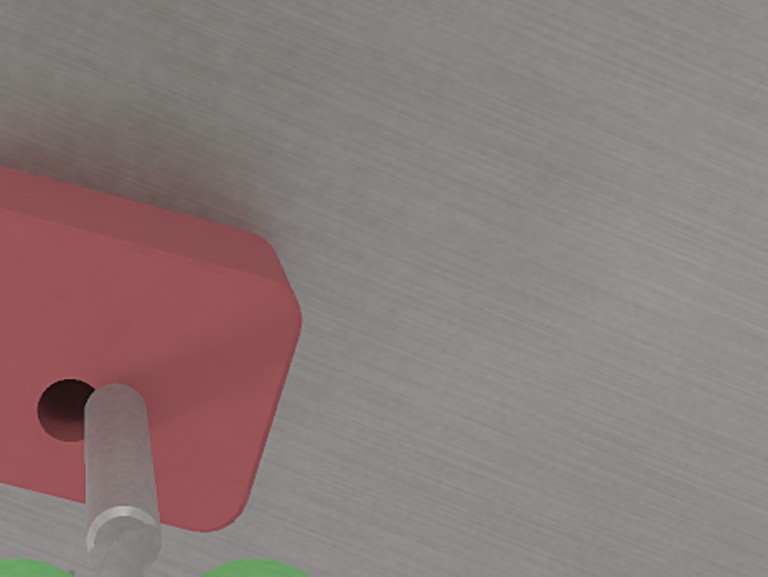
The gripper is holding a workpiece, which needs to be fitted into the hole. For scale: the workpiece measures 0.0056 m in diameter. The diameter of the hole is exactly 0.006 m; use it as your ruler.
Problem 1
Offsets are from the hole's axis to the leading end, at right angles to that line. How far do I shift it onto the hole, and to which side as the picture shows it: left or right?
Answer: 4.1 mm to the left
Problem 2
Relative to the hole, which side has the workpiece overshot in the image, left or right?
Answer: Right
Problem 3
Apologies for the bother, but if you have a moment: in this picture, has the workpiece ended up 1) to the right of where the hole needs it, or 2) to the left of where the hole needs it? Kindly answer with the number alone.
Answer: 1
